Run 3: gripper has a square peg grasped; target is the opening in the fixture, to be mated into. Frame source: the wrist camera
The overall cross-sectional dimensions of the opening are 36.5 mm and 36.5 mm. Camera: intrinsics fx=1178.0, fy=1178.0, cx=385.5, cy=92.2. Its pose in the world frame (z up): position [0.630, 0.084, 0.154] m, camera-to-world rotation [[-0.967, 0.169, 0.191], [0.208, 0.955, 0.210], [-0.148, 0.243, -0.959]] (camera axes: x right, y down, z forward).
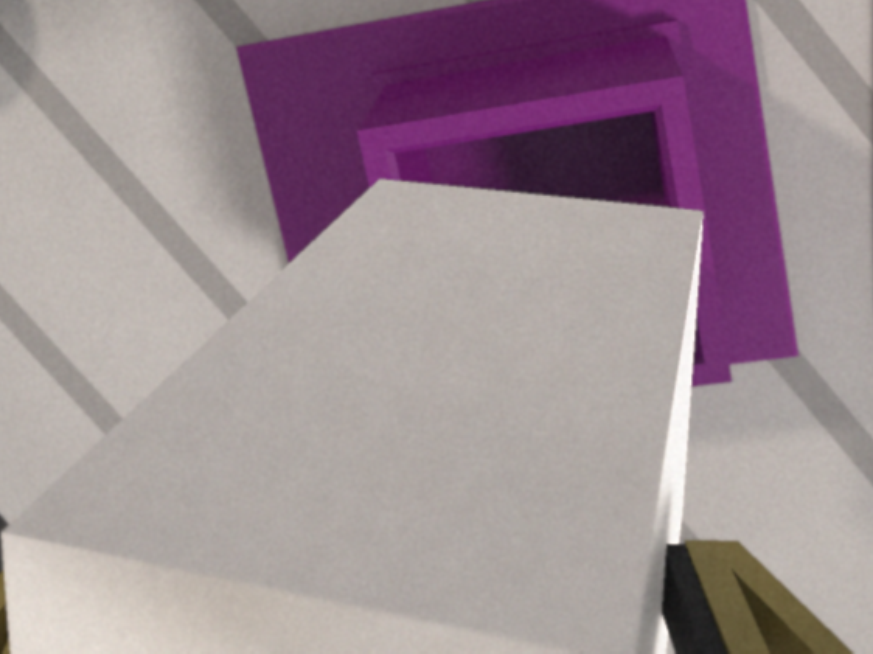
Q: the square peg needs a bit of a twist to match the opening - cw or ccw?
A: ccw
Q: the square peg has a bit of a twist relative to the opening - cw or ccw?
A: cw
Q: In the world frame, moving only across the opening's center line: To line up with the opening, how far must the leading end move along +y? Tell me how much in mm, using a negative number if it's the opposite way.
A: 4.6
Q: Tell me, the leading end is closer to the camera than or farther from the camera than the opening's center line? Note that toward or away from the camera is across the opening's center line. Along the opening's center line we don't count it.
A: Closer
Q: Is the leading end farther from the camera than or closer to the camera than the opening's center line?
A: Closer
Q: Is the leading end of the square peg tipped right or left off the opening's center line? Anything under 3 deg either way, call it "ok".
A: Right
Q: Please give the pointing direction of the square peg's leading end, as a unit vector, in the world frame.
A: [-0.15, 0.05, -0.99]
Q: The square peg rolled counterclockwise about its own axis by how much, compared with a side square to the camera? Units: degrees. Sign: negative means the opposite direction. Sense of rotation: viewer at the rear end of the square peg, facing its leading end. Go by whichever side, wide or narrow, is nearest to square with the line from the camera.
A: 20
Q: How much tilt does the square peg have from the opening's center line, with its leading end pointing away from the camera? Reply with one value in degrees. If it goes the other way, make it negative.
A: 1
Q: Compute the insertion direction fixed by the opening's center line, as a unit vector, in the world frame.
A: [0.00, 0.00, -1.00]
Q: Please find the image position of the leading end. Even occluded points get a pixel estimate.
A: (529, 345)
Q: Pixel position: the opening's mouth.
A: (545, 256)
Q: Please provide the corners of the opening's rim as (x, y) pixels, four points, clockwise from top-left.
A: (393, 155), (655, 112), (696, 358), (444, 389)
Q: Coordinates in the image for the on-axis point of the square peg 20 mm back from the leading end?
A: (490, 432)
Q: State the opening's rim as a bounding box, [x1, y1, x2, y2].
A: [393, 112, 696, 389]
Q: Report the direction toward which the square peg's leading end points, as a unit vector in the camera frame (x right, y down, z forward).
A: [0.30, -0.21, 0.93]
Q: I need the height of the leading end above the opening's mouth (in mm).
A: 37.1
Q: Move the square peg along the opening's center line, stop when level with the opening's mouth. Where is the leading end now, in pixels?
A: (537, 226)
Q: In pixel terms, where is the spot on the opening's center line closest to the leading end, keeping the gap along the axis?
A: (539, 382)
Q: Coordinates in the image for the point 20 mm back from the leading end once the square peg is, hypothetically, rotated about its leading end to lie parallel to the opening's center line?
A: (522, 440)
